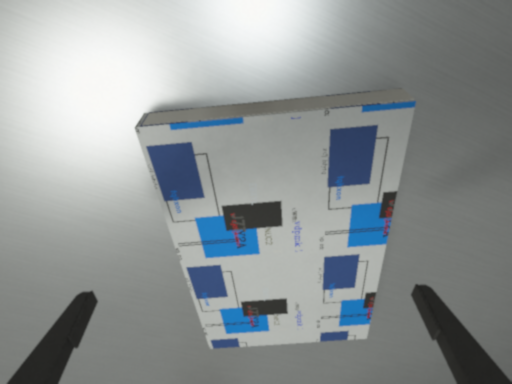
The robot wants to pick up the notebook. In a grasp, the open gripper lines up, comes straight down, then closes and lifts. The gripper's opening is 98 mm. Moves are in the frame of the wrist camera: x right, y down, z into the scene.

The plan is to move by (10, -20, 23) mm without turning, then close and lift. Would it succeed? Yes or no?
Yes

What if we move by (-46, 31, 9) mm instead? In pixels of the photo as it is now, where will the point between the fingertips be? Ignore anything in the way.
(116, 375)

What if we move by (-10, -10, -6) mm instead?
(221, 264)

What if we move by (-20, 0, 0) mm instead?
(189, 292)

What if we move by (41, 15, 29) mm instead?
(357, 306)

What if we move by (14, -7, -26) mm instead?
(316, 297)

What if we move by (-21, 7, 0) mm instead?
(188, 315)
